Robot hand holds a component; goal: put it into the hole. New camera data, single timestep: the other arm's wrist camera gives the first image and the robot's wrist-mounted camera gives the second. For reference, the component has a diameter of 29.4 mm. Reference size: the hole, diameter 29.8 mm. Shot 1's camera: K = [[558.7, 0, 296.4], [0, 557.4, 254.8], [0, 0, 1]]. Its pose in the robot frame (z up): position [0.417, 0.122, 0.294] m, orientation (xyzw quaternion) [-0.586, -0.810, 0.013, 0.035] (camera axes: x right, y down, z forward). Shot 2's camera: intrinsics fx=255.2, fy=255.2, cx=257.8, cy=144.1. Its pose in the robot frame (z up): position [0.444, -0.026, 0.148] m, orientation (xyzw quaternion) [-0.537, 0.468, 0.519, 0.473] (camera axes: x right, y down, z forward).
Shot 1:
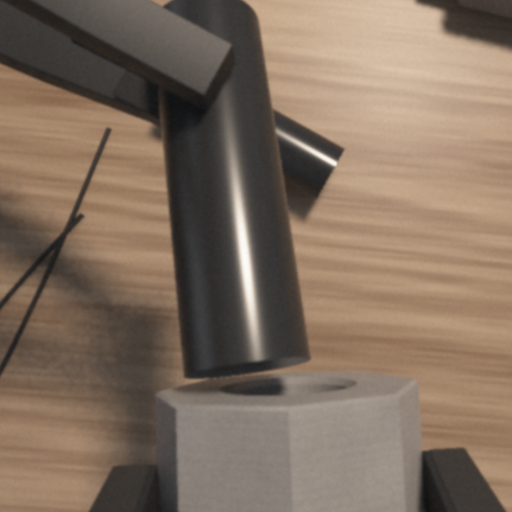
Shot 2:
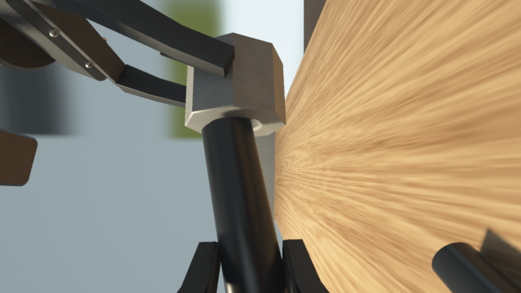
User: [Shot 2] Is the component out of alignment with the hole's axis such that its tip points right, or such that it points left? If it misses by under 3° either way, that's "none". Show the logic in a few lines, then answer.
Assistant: Tip at (227, 129)
50 mm back along its center line: (243, 216)
If it were straight, that would be at (226, 218)
The difference has a component of 16.7 px right
At about 1.92 px/mm, that's 16.7 / 1.92 = 8.7 mm
Its tail end leans asin(8.7 / 50) = 10° that way, so its tip points left
Answer: Left

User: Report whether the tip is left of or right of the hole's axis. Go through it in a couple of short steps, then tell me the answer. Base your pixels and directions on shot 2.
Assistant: Tip at (227, 129), hole at (235, 125)
Gap along the axis ≈ 4.8 mm
Pushed straight in, it lands at (227, 121)
Its miss has a component of 8.6 px left
Scale that way ≈ 1.67 px/mm
Offset = 8.6 / 1.67 = 5.1 mm
Answer: Left

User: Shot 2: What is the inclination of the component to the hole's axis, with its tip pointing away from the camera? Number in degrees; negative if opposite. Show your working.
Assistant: If it were straight, the component would be seen about 72° from end-on
It's seen about 66° from end-on
Its tail end leans 72 - 66 = 6° closer to the camera, so its tip points farther from the camera
Answer: 6

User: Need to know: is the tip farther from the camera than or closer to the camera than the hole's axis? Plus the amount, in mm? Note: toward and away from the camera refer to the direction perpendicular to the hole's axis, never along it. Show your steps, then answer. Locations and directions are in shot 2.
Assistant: Shot 2: tip at (227, 129), hole at (235, 125)
Shot 1: tip at (248, 368), hole at (287, 385)
Let g be the gap along the axis, d the offset away from shot 2's camera, and s the offset to the right in shot 2
s ≈ -5.2 mm
In shot 2 it looks 1.8 mm out along the axis: 0.95 g + 0.31 d + 0.01 s = 1.8
In shot 1 it looks -8.9 mm across the axis (right is positive): 1.0 d + 0.06 s = -8.9
Solving: g = 4.8 mm, d = -8.6 mm
Answer: 8.6 mm closer
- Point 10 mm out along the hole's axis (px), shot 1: (285, 342)
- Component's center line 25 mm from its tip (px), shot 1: (235, 265)
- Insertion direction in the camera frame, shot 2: [-0.02, -0.97, 0.24]
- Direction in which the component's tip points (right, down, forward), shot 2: [-0.21, -0.92, 0.33]
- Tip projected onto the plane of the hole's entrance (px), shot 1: (249, 389)
